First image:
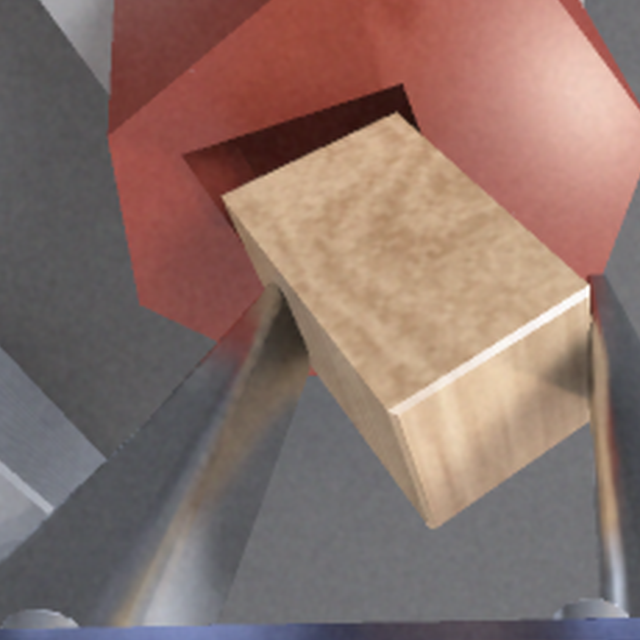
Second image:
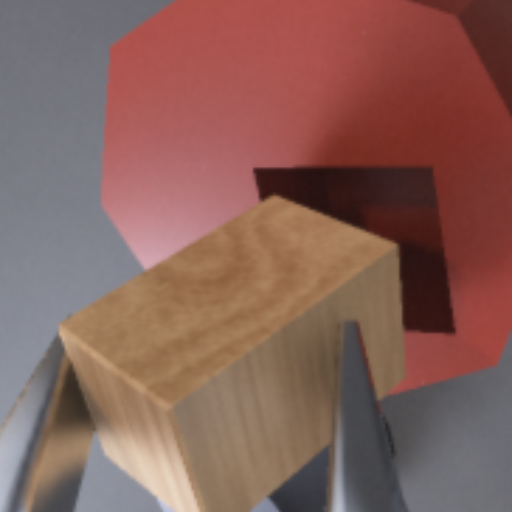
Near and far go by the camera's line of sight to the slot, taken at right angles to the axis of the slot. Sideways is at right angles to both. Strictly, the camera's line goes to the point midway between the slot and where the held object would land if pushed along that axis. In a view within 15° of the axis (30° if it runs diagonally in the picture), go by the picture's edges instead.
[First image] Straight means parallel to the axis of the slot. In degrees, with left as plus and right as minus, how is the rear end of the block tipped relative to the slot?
-21°
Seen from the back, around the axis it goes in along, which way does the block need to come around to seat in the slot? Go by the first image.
Counterclockwise
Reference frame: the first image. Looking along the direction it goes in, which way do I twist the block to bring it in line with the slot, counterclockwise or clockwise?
Twist it 7° counterclockwise.
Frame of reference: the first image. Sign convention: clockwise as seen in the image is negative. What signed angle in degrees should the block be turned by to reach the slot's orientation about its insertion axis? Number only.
7
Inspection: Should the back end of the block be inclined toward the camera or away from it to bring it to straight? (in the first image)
The back end should be inclined 5° away from the camera.
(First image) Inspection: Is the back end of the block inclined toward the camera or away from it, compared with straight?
The back end is inclined 5° toward the camera.
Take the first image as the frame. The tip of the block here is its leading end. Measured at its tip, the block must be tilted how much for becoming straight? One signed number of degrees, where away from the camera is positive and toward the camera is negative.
-5°
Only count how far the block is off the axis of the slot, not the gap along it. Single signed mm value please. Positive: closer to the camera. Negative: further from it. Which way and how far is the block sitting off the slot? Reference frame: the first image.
1.9
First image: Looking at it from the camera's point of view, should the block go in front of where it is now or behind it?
behind
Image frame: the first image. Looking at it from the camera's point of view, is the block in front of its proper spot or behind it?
front
